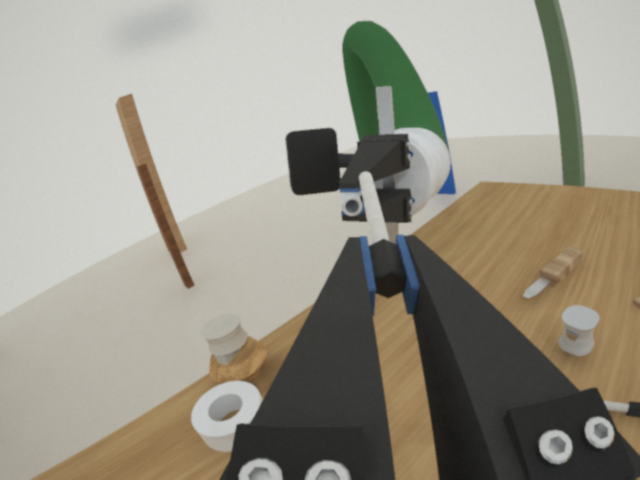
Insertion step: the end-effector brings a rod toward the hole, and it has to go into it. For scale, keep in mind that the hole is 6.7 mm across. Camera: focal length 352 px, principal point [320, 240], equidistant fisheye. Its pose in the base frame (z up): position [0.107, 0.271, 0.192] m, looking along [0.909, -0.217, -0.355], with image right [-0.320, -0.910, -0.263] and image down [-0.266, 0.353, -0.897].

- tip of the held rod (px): [365, 177]
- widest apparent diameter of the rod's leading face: 13 px
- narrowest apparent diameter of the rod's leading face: 12 px
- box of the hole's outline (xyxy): [345, 199, 359, 213]
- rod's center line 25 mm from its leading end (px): [371, 204]
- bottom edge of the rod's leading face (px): [365, 183]
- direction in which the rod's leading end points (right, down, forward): [0.02, -0.54, 0.84]
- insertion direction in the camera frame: [0.04, -0.30, 0.95]
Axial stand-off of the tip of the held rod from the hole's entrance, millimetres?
Hard to tell from nearly end-on: probably 6 to 24 mm. A look from the side would settle it.
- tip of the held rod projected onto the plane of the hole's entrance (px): [362, 173]
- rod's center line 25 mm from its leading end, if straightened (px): [371, 186]
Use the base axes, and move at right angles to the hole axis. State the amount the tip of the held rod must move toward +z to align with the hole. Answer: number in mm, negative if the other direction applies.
-14.1
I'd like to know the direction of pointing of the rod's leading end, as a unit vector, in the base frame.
[0.90, -0.39, 0.18]
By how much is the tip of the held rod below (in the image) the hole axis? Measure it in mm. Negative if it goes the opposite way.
-15.9
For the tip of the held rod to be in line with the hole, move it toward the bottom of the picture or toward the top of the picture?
down
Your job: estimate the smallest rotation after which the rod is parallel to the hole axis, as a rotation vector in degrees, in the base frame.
[5, 14, 3]
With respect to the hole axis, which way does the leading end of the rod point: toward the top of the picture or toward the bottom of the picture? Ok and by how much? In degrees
15 degrees up
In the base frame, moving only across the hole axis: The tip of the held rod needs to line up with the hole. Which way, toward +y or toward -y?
+y
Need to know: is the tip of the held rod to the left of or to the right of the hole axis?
right
